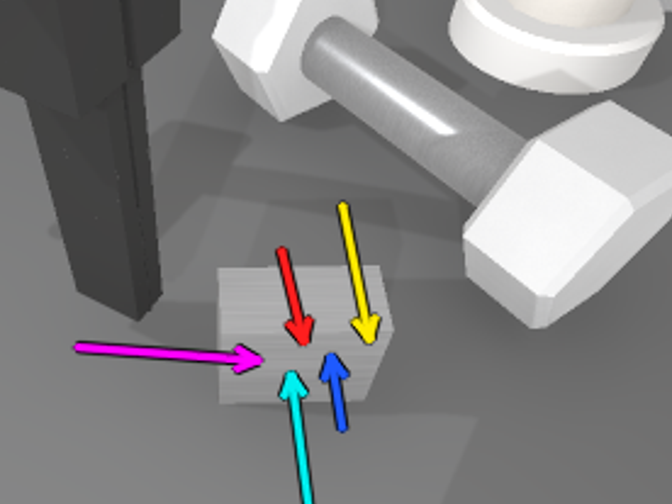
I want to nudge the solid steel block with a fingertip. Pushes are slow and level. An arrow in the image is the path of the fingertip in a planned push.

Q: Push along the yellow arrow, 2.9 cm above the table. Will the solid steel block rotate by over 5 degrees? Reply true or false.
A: true

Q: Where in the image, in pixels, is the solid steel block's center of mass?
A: [294, 338]
